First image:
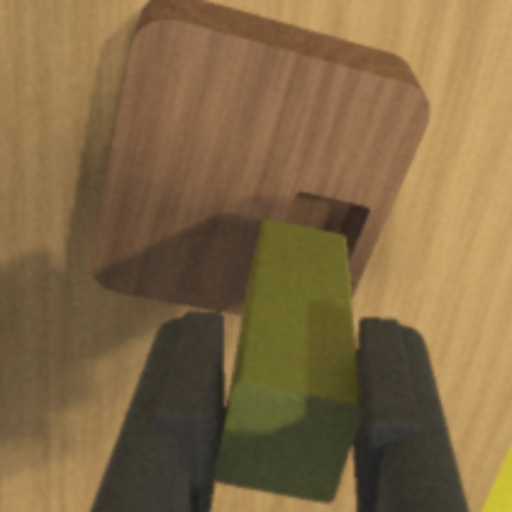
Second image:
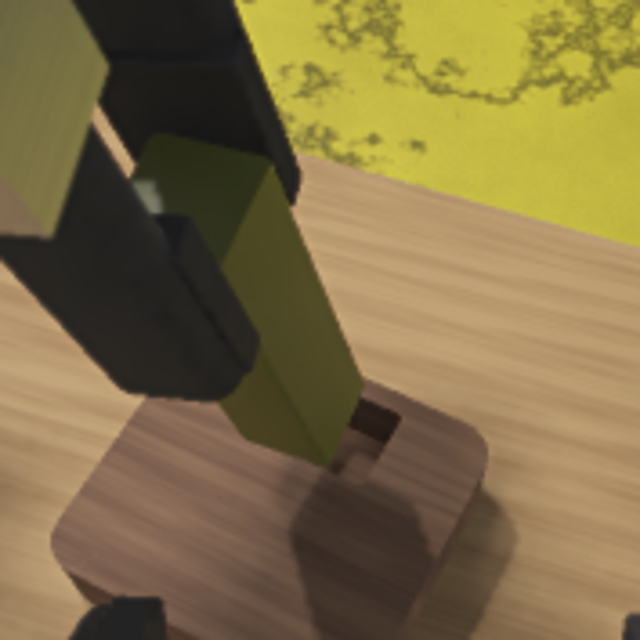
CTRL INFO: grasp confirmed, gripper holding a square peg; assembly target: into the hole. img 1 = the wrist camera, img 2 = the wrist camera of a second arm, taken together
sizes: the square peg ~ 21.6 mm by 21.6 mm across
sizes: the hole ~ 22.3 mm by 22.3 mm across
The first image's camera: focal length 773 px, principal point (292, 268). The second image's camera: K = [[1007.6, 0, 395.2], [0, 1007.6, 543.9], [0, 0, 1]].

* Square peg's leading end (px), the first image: (295, 265)
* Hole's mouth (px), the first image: (322, 231)
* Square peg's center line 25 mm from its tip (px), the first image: (293, 311)
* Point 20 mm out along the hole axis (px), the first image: (330, 272)
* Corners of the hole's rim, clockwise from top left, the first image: (296, 190), (372, 207), (345, 270), (274, 255)
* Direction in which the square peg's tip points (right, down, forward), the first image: [0.03, -0.42, 0.91]
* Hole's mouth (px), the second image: (343, 432)
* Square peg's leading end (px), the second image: (304, 410)
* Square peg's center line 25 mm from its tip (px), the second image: (272, 354)
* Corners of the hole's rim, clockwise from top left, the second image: (324, 379), (403, 415), (362, 487), (281, 449)
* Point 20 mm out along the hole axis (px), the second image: (341, 389)
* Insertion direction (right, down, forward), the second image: [-0.03, 0.39, 0.92]
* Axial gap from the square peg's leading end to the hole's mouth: 24.9 mm
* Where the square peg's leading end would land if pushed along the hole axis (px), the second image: (309, 462)
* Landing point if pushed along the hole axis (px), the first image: (288, 214)
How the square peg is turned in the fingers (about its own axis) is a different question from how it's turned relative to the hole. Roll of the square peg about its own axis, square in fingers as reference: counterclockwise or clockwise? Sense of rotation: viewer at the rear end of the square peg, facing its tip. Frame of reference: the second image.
Clockwise
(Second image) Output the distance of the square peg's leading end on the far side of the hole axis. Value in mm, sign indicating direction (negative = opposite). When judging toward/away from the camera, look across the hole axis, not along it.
-7.9
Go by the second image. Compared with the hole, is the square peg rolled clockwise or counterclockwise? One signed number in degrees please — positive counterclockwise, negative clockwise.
4
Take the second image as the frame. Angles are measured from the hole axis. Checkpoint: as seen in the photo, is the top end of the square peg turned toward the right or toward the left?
left
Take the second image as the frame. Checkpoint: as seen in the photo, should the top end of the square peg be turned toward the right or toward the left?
right
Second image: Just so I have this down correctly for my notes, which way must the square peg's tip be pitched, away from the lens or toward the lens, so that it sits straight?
Toward
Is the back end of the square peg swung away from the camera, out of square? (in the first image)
No
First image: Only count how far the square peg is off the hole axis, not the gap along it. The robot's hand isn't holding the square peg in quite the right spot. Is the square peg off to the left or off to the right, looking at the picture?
It's off to the left.
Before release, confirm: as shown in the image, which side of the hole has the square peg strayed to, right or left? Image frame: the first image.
Left
